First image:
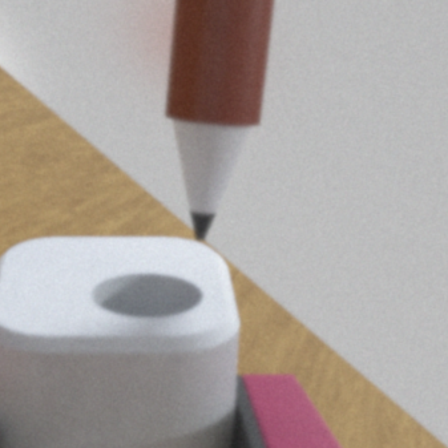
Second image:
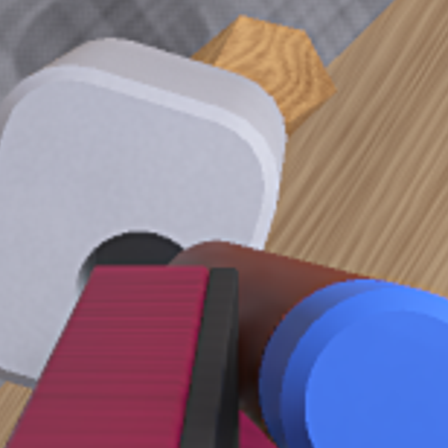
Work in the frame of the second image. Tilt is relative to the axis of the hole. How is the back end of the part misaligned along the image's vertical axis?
Tilted up
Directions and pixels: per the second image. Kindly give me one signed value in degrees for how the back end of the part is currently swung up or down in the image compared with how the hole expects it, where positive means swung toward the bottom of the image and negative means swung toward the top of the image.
-7°
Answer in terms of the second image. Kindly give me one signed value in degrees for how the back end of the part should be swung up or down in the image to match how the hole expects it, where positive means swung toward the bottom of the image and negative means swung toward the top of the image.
+7°
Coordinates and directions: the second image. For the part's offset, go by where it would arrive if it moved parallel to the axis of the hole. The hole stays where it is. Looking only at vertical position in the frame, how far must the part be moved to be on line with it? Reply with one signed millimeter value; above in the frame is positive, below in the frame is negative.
-1.2 mm
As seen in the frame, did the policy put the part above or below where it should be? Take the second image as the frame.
Above
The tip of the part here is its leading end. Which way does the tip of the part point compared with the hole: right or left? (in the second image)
Left
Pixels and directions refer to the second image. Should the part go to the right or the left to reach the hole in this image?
The left
